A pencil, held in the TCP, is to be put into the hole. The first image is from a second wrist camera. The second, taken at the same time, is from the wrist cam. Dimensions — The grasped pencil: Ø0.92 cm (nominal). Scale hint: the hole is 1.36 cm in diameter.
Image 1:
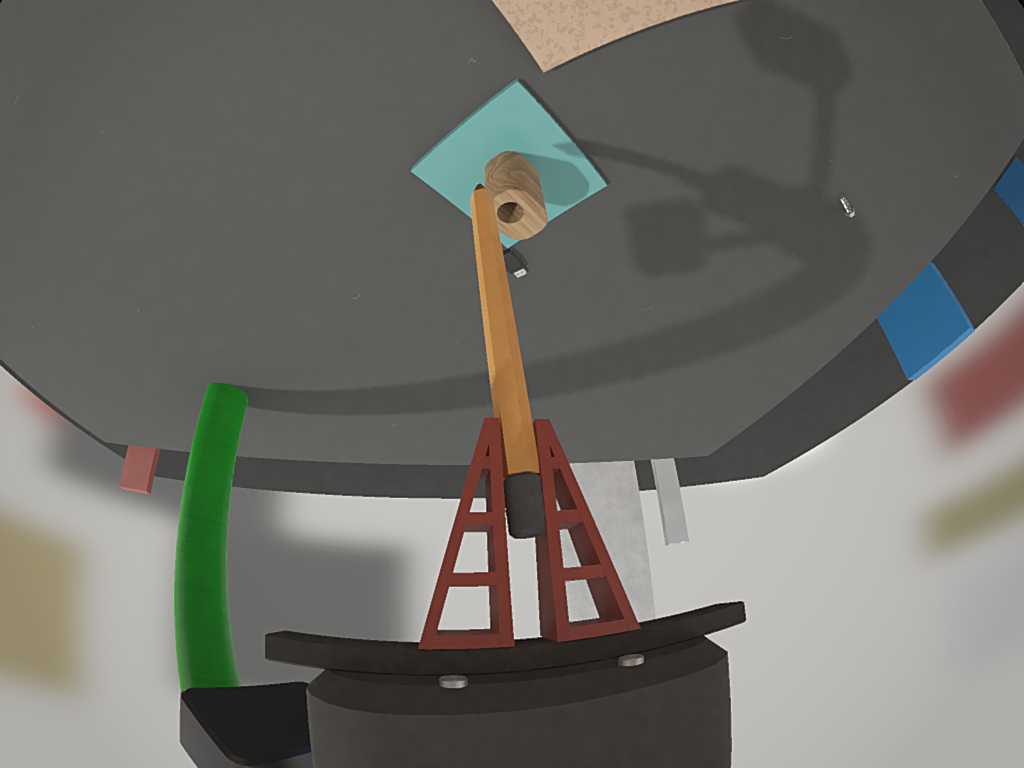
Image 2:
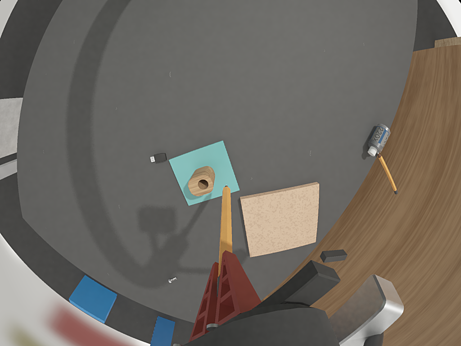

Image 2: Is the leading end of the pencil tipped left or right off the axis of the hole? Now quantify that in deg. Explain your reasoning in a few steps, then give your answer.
Leading end at (226, 185)
50 mm back along its center line: (226, 208)
If it were straight, that would be at (226, 204)
The difference has a component of 0.0 px left
At about 1.08 px/mm, that's 0.0 / 1.08 = 0.0 mm
Its back end leans asin(0.0 / 50) = 0° that way
Answer: 0°

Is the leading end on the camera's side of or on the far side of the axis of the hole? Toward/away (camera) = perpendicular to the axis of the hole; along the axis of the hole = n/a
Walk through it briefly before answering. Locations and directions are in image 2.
Image 2: leading end at (226, 185), hole at (203, 184)
Image 1: leading end at (479, 182), hole at (510, 212)
Let g be the gap along the axis, d the offset away from image 2's camera, and s the offset to the right in image 2
s ≈ 28.2 mm
In image 2 it looks -7.6 mm out along the axis: 0.38 g + 0.91 d - 0.15 s = -7.6
In image 1 it looks -14.9 mm out along the axis: 0.58 g - 0.11 d - 0.81 s = -14.9
Solving: g = 12.0 mm, d = -8.7 mm
Answer: camera's side

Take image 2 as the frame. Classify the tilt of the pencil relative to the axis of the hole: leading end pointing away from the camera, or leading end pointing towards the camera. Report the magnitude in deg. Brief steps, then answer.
Leading end at (226, 185)
50 mm back along its center line: (226, 208)
If it were straight, that would be at (226, 204)
The difference has a component of 3.4 px away from the camera
At about 0.95 px/mm, that's 3.4 / 0.95 = 3.6 mm
Its back end leans asin(3.6 / 50) = 4° that way, so its leading end points towards the camera
Answer: towards, 4°

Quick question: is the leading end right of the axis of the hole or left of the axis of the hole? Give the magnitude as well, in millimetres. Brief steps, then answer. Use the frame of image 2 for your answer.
Leading end at (226, 185), hole at (203, 184)
Gap along the axis ≈ 12.0 mm
Pushed straight in, it lands at (226, 181)
Its miss has a component of 22.6 px right
Scale that way ≈ 0.8 px/mm
Offset = 22.6 / 0.8 = 28.2 mm
Answer: right, 28.2 mm
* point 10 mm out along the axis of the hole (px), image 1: (511, 224)
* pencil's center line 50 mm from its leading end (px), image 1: (489, 254)
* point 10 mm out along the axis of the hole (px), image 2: (202, 187)
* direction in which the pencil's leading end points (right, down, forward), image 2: [-0.01, -0.38, 0.93]
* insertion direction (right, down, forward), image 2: [-0.02, -0.31, 0.95]
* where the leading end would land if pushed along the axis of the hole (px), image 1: (479, 169)
